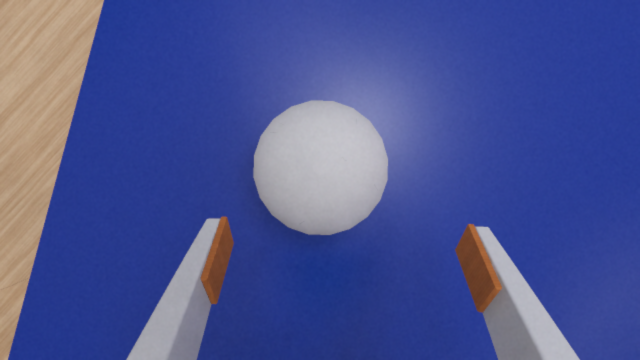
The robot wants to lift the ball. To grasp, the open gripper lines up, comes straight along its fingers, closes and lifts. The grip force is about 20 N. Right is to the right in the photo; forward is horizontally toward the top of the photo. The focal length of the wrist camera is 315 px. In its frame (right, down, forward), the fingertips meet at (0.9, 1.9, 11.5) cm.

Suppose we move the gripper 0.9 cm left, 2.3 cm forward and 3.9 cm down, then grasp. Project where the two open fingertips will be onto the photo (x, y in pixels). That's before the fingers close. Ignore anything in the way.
(235, 167) and (407, 172)

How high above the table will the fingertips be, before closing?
3.4 cm

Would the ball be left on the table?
No.

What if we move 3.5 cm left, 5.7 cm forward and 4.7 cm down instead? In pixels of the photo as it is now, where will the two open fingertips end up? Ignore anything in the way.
(188, 102) and (353, 107)

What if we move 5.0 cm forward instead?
(229, 93) and (462, 100)
